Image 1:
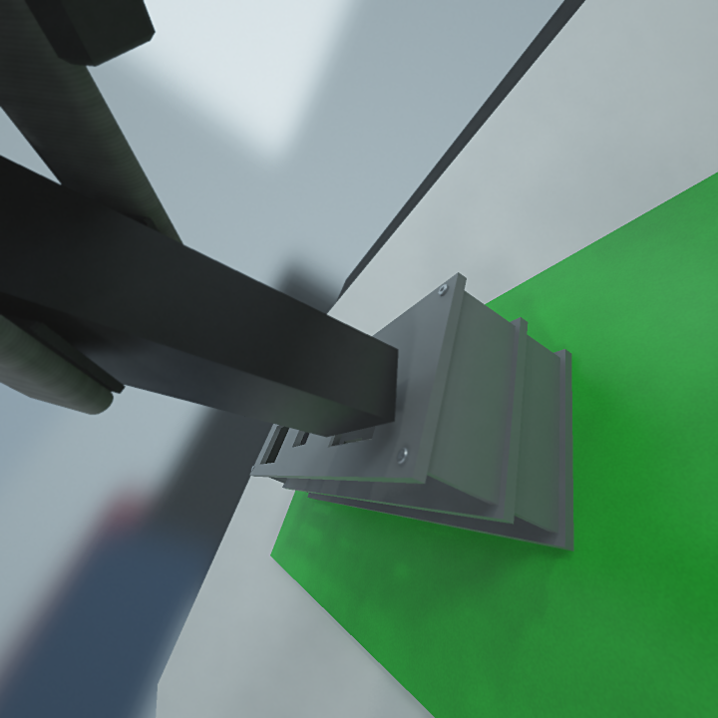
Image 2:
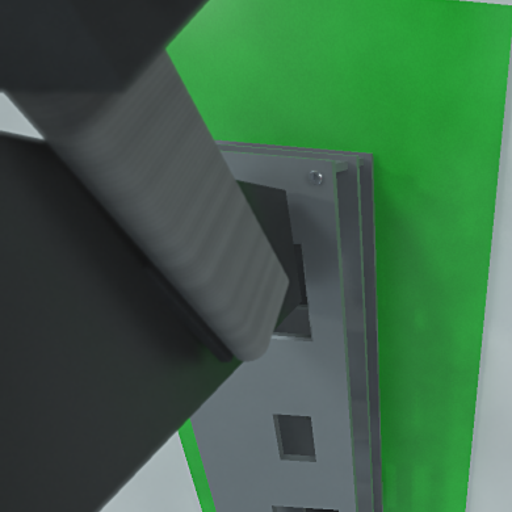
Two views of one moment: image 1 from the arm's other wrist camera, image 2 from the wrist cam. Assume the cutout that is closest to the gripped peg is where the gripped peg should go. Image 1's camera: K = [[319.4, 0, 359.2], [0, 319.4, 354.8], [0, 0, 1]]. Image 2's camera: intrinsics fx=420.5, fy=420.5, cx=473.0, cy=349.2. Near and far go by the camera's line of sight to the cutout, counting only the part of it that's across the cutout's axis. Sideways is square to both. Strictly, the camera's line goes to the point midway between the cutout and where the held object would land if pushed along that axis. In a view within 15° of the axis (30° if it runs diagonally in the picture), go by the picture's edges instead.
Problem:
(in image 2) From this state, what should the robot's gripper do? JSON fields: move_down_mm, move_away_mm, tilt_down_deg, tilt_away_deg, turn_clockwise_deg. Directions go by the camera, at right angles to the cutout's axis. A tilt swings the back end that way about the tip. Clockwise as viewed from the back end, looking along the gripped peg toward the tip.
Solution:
{"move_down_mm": 15.0, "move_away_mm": 10.9, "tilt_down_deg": 2, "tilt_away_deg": 15, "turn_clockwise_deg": 4}
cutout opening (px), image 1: (357, 413)
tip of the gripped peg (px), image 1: (362, 397)
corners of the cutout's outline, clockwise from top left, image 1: (347, 396), (389, 375), (371, 437), (329, 445)
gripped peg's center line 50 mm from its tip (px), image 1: (218, 346)
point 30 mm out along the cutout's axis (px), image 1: (290, 380)
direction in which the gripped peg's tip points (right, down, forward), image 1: [0.79, 0.35, 0.50]
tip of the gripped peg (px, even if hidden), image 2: (258, 248)
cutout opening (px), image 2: (273, 292)
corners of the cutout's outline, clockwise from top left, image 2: (232, 239), (300, 245), (310, 339), (249, 334)
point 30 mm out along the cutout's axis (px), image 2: (232, 324)
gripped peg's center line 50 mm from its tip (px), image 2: (196, 266)
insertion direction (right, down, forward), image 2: [0.01, -0.46, 0.89]
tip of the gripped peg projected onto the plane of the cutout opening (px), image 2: (267, 243)
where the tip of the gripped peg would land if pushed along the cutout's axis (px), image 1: (379, 406)
